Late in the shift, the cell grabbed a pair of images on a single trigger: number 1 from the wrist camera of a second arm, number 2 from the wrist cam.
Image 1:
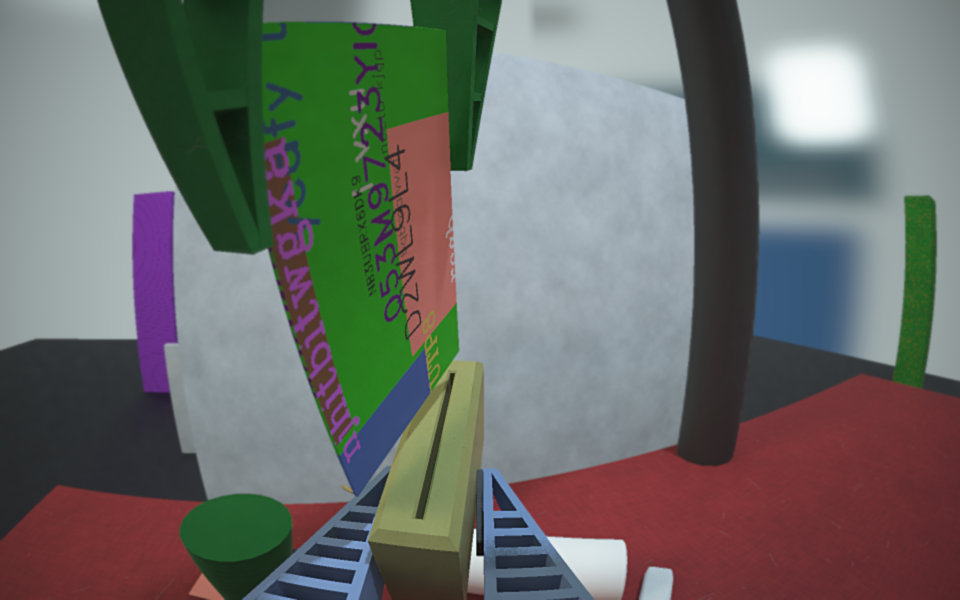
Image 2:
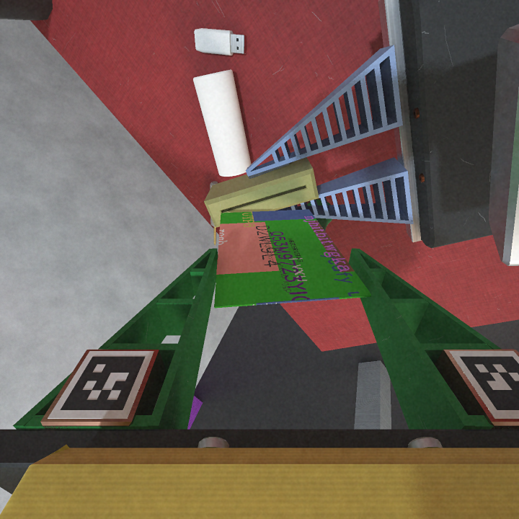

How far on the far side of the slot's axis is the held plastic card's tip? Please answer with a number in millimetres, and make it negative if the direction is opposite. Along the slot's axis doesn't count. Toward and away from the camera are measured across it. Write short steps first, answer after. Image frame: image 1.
Image 1: tip at [414, 414], slot at [438, 431]
Image 2: tip at [265, 211], slot at [262, 199]
Let g be the gap along the axis, d the offset away from image 1's camera, and s the offset to the right in image 1
s ≈ -5.6 mm
In image 1 it looks 4.9 mm out along the axis: 0.73 g + 0.68 d + 0.02 s = 4.9
In image 2 it looks 2.1 mm across the axis (right is positive): -0.83 d - 0.55 s = 2.1
Solving: g = 5.8 mm, d = 1.2 mm
Answer: 1.2
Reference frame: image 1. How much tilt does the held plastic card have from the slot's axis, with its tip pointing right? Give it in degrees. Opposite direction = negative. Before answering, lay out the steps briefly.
Tip at [414, 414]
50 mm back along its center line: [386, 224]
If it were straight, that would be at [393, 214]
The difference has a component of 6.8 px left
At about 5.24 px/mm, that's 6.8 / 5.24 = 1.3 mm
Its tail end leans asin(1.3 / 50) = 1° that way, so its tip points right
Answer: 1
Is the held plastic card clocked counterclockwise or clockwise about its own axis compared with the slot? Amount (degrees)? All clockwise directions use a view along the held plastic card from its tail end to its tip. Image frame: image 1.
17° clockwise
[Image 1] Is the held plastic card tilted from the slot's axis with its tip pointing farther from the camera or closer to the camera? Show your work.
Tip at [414, 414]
50 mm back along its center line: [386, 224]
If it were straight, that would be at [393, 214]
The difference has a component of 7.4 px closer to the camera
At about 1.24 px/mm, that's 7.4 / 1.24 = 6.0 mm
Its tail end leans asin(6.0 / 50) = 7° that way, so its tip points farther from the camera
Answer: farther
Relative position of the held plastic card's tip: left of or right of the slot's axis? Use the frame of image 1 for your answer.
left
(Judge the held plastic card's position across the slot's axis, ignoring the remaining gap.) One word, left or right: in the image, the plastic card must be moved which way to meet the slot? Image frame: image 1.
right
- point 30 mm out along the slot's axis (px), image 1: [429, 330]
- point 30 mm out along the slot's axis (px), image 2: [261, 220]
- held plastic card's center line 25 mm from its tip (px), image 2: [271, 228]
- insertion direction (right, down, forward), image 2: [0.01, -0.55, 0.84]
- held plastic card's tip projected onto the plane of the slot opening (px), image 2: [265, 208]
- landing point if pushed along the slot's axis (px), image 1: [416, 430]
